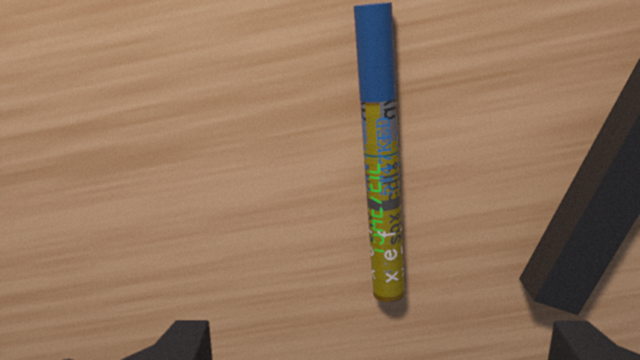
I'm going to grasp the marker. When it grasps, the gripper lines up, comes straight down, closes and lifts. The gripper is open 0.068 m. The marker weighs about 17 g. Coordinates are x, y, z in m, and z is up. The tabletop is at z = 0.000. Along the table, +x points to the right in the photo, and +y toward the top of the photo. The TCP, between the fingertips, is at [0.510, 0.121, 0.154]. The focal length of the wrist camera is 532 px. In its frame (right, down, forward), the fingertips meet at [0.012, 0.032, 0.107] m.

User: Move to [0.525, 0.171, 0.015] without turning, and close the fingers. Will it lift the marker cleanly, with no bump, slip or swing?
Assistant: No

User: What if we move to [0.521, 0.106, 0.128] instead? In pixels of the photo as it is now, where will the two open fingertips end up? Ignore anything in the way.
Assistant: [277, 326] and [545, 326]
